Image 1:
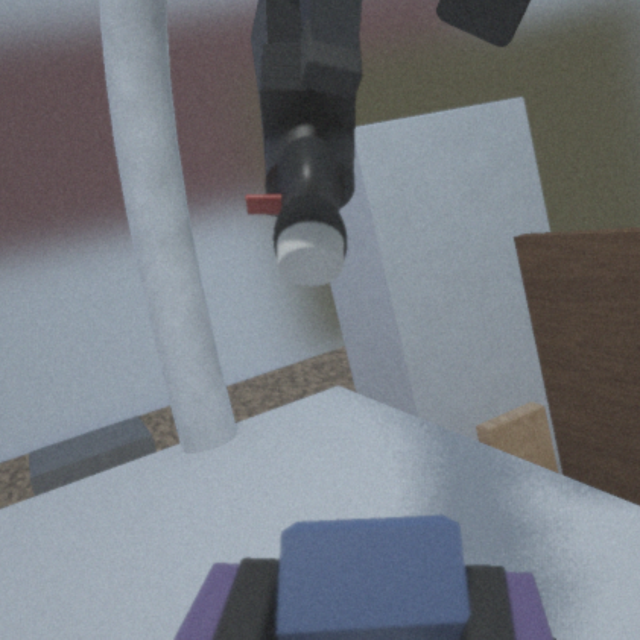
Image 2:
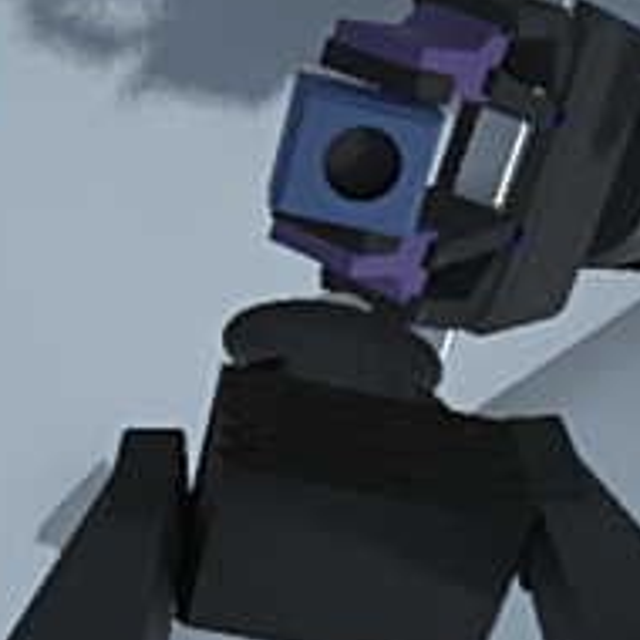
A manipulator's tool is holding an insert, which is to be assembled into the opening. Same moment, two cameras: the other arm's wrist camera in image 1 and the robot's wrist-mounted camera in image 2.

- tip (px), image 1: (310,267)
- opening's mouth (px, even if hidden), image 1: (370,541)
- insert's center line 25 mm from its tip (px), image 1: (310,190)
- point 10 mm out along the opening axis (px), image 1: (368,484)
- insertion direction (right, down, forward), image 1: [0.07, 0.79, -0.61]
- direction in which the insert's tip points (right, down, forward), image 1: [0.09, 0.78, -0.62]
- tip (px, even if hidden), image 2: (331,336)
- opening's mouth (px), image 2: (362,164)
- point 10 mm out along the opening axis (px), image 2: (367,178)
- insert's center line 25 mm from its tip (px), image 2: (339,412)
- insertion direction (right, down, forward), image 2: [-0.07, -0.36, 0.93]
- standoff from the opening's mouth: 65 mm
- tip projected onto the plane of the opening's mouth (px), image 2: (309,207)
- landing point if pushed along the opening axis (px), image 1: (305,558)
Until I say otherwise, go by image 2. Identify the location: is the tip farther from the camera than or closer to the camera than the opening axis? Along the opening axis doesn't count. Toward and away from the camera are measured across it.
farther
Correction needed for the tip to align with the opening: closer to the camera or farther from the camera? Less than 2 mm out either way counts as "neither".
closer
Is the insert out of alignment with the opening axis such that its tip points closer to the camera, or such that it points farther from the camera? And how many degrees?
0.4° closer
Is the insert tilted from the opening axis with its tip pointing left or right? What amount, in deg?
1.8° right
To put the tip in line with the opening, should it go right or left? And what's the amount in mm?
13 mm right
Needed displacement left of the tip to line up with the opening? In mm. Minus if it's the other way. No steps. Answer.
-13
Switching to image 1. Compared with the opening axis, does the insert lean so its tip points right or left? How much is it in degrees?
1.2° right
